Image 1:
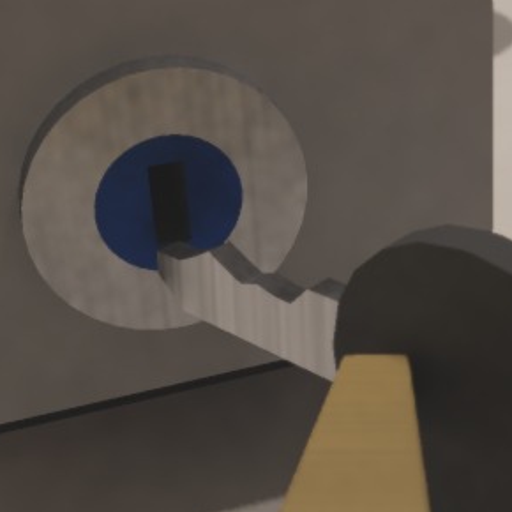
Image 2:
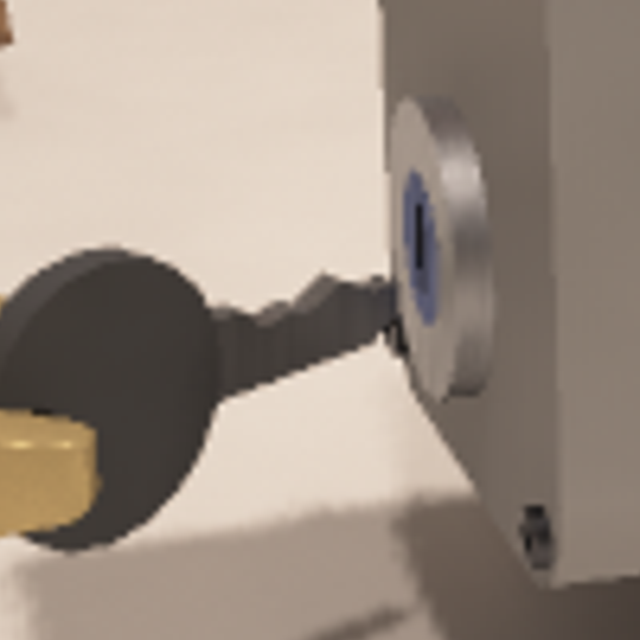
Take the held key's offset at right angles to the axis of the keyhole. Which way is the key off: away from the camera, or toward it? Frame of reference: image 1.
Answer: away

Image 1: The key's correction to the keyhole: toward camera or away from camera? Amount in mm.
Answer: Toward camera, 3.4 mm.

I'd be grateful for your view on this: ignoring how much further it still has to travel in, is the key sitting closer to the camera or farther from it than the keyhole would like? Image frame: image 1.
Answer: farther

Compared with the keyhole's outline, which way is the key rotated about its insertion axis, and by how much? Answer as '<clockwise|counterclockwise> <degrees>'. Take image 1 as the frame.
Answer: clockwise 3

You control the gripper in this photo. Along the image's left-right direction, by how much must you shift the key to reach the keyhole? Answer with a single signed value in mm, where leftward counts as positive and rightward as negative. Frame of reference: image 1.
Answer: -1.9 mm

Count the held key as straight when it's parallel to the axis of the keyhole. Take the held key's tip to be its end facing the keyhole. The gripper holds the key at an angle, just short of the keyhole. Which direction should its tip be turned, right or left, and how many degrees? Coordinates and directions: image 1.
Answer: Right, 30 degrees

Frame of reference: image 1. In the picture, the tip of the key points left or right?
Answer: left

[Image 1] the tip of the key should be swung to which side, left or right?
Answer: right
